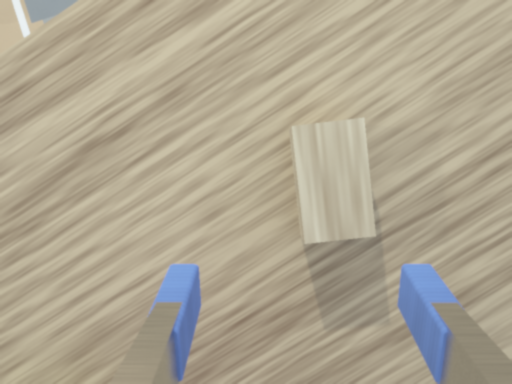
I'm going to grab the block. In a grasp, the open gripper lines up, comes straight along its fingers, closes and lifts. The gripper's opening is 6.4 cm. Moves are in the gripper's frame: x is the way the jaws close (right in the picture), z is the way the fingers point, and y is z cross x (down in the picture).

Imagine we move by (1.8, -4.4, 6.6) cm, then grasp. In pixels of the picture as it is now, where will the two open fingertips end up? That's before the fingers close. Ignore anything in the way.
(256, 117) and (405, 116)

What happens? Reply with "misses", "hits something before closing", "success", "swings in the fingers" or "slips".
success

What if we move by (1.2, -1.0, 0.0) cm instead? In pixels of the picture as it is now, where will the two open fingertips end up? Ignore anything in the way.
(236, 258) and (440, 257)

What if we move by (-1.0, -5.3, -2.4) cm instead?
(130, 139) and (404, 137)

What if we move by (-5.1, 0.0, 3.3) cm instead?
(86, 242) and (245, 242)
